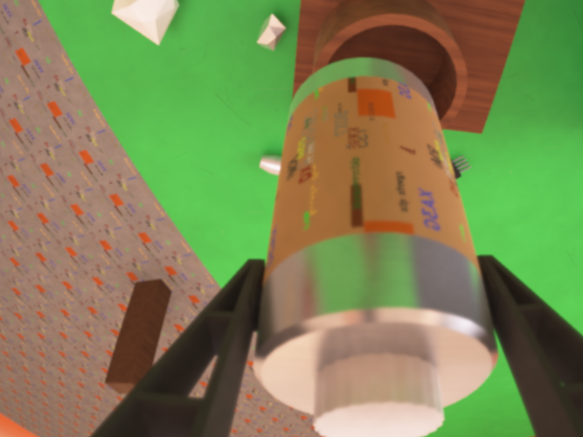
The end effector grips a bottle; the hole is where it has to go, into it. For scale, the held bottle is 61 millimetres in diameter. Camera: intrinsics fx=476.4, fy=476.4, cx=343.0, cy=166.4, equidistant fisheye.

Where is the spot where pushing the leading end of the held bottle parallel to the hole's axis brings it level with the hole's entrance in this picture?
(360, 90)
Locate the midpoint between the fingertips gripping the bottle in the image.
(371, 274)
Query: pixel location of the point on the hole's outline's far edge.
(395, 141)
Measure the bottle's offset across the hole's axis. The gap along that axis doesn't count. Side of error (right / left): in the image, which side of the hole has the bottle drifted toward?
Left
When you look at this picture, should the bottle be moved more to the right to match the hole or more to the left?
right
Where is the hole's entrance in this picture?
(390, 87)
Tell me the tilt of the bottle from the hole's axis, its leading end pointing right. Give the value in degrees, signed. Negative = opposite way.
0.0
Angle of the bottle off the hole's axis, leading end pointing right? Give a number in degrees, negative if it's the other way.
0.0
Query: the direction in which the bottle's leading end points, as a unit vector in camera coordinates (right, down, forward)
[0.00, -0.63, 0.78]
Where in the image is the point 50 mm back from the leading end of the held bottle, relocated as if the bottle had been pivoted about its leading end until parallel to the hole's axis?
(367, 205)
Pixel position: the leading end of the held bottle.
(362, 121)
